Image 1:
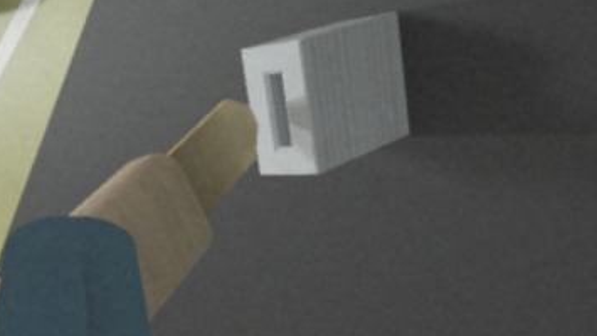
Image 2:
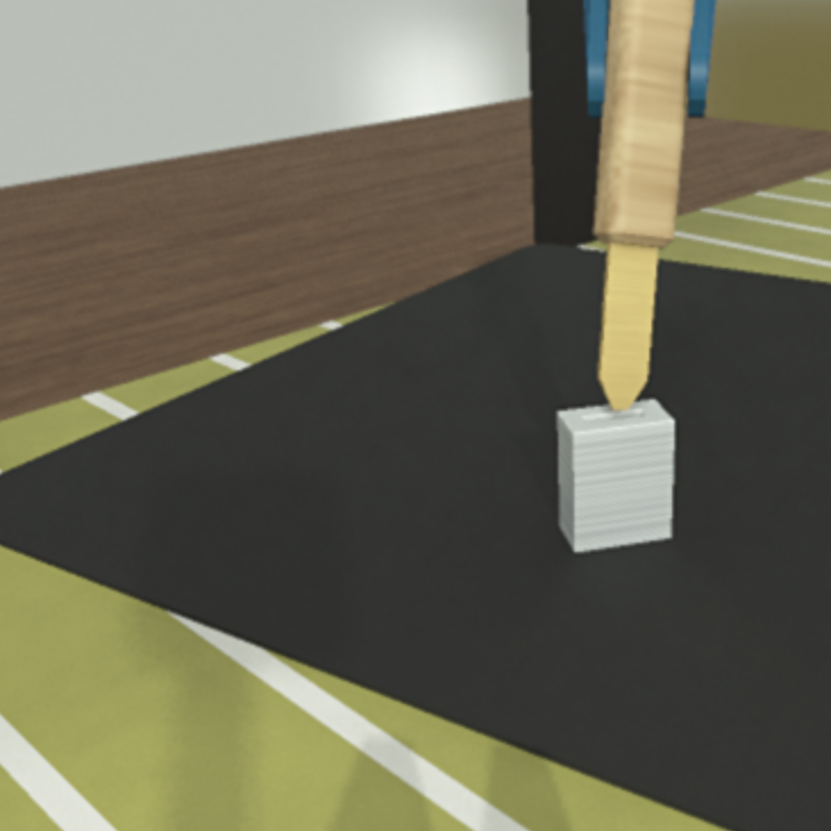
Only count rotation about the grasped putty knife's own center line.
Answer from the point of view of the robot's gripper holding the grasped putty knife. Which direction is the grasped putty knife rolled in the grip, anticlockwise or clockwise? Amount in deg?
31° anticlockwise
